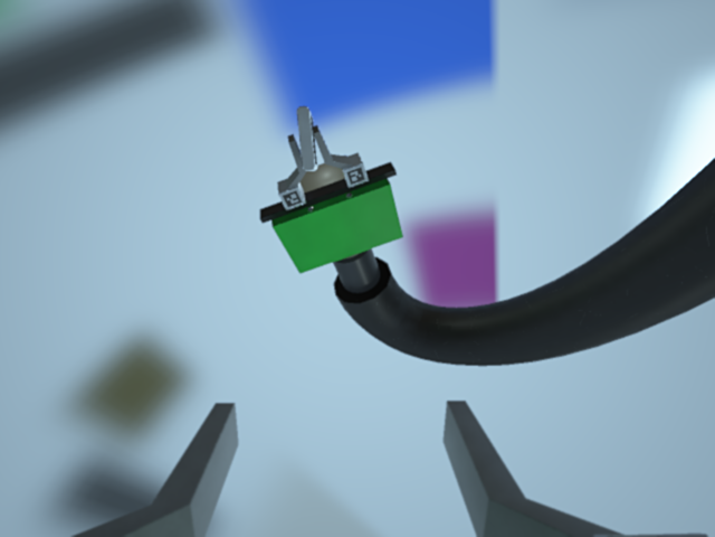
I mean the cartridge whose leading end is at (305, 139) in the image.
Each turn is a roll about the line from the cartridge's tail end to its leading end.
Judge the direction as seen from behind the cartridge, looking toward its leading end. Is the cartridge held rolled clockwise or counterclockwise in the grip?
counterclockwise
